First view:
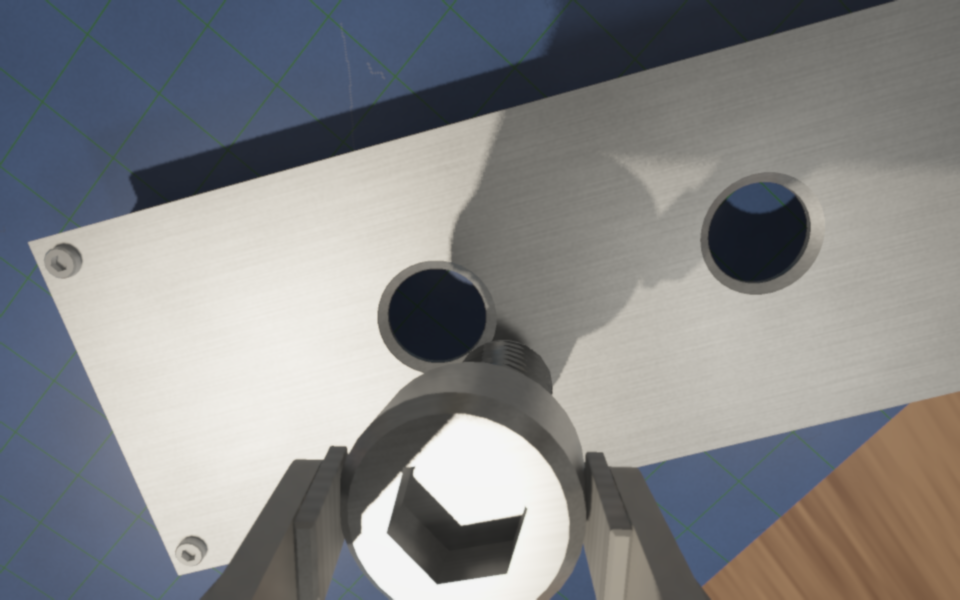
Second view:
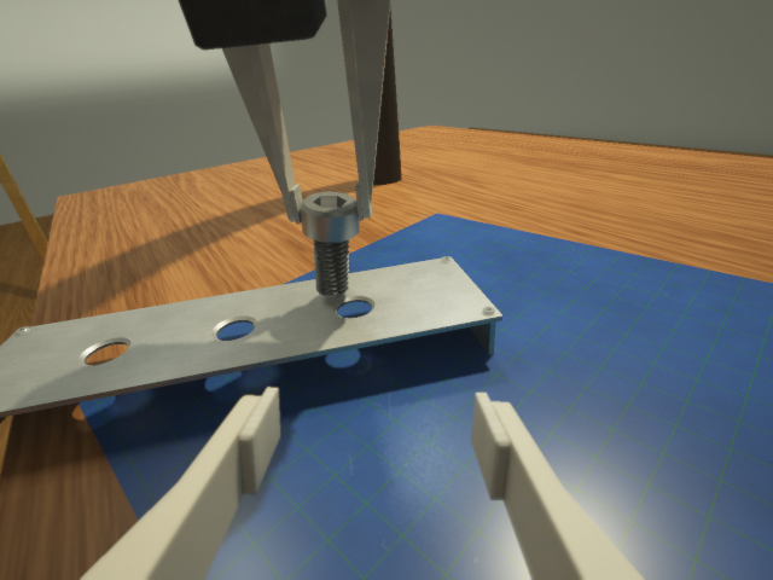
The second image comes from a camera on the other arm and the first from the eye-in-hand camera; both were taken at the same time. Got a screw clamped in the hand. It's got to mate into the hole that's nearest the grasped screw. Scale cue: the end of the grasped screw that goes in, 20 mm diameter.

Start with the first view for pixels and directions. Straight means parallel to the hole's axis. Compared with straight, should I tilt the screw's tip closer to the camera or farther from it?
Closer to the camera.
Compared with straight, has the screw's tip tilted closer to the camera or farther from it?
Farther from the camera.
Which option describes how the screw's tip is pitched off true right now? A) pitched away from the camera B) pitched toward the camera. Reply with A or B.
A
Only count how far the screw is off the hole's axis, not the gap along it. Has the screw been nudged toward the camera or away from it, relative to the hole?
Away from it
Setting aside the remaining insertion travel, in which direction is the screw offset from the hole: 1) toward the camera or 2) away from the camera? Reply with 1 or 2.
2
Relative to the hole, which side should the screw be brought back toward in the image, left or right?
Left
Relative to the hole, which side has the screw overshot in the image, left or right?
Right
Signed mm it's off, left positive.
-15 mm
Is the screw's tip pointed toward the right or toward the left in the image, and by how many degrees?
Toward the right, 8°
